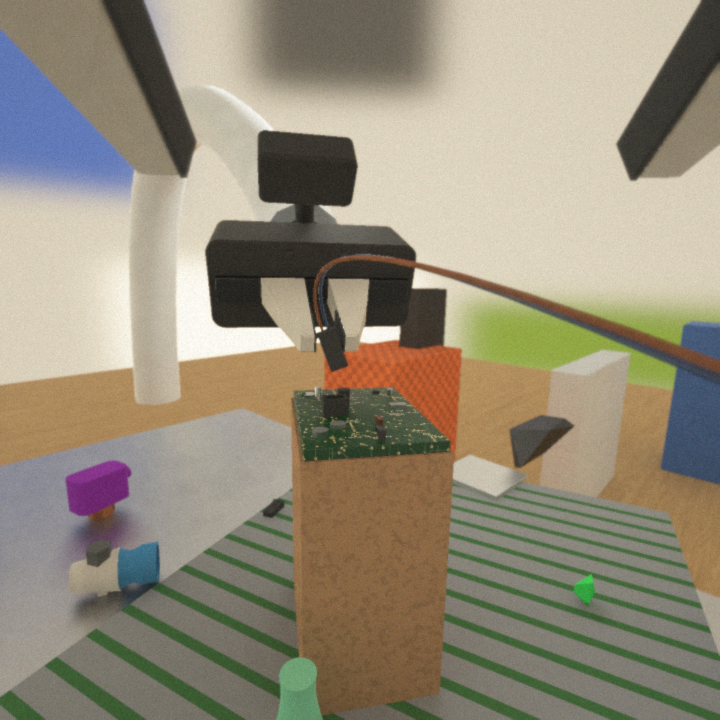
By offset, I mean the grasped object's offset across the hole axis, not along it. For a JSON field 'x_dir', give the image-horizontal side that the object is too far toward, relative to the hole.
right
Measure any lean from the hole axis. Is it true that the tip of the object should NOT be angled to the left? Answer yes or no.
no
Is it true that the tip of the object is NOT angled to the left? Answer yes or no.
yes
